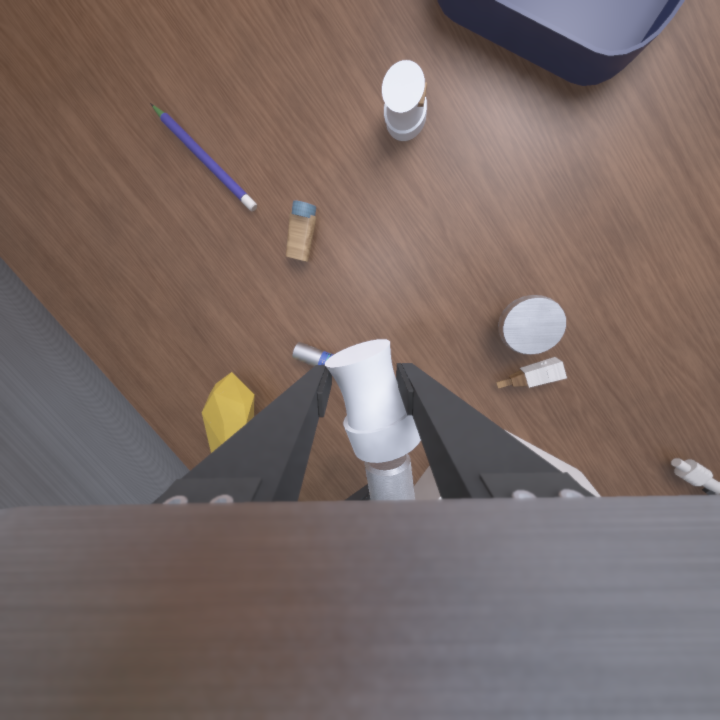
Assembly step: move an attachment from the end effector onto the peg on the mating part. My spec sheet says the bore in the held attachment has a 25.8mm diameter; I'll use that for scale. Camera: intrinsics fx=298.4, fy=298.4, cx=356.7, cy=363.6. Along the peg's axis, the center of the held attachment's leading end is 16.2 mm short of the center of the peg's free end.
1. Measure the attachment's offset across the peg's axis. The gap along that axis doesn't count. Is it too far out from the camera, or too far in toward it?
Too far in toward the camera, 8 mm.
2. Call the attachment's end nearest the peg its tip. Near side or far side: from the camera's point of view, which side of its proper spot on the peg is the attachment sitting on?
Near side
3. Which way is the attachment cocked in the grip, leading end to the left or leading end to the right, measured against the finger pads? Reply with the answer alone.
Right
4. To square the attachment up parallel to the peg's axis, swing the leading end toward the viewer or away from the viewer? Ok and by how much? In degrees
0°
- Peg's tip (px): [386, 457]
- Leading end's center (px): [387, 439]
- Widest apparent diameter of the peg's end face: 39 px
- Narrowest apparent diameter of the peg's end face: 23 px
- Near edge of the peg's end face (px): [388, 470]
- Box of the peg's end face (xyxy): [367, 446, 406, 470]
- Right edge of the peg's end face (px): [406, 455]
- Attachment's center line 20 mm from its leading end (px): [375, 405]
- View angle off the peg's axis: 55°
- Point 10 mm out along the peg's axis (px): [384, 441]
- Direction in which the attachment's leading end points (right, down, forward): [0.32, 0.90, 0.28]
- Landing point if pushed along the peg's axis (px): [391, 466]
